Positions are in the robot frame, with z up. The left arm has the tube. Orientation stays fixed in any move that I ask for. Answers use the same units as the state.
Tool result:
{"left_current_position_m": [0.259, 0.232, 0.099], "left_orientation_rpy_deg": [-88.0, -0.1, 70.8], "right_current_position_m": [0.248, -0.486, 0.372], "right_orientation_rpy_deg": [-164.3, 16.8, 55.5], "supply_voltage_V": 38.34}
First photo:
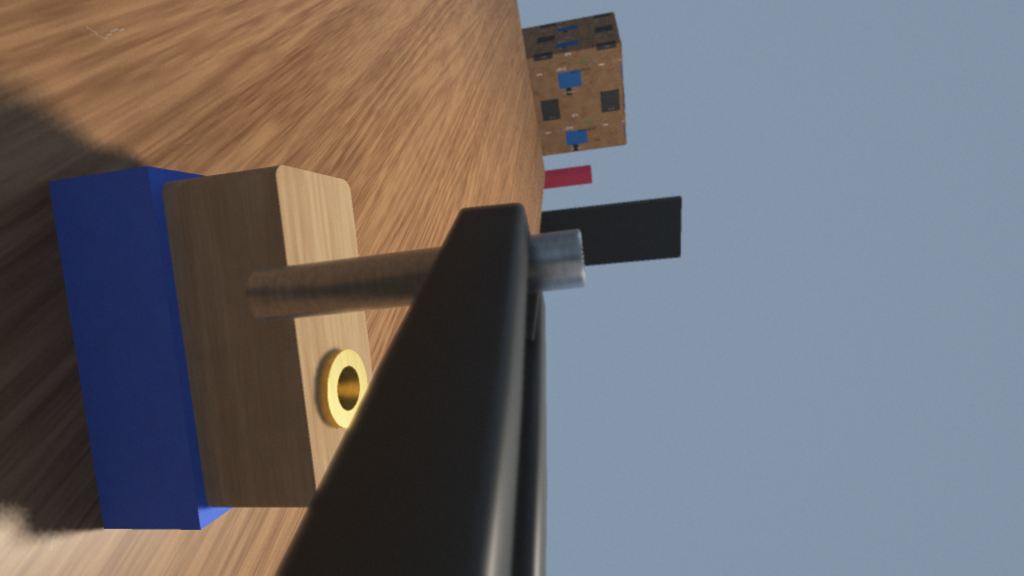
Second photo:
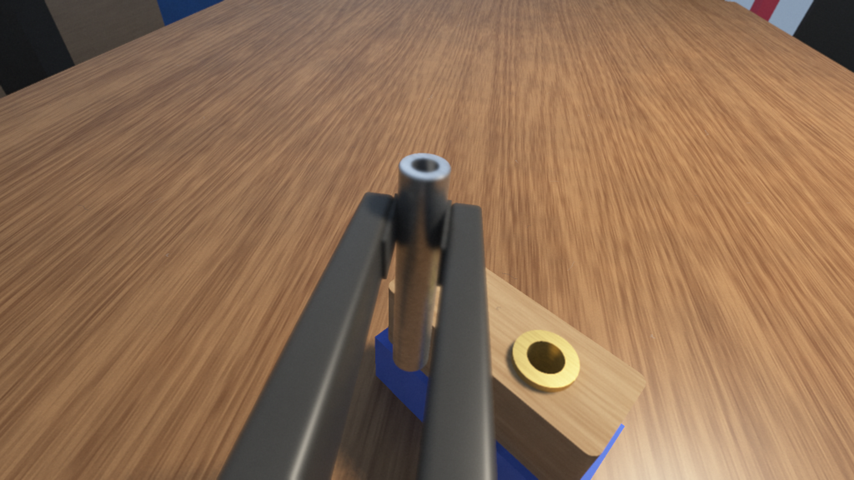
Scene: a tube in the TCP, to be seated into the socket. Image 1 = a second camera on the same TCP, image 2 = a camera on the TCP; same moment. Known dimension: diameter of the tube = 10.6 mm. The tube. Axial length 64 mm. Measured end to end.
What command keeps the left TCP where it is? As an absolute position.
[0.259, 0.232, 0.099]

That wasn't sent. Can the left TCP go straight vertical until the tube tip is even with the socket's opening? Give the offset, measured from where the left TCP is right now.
[0.000, 0.000, -0.002]
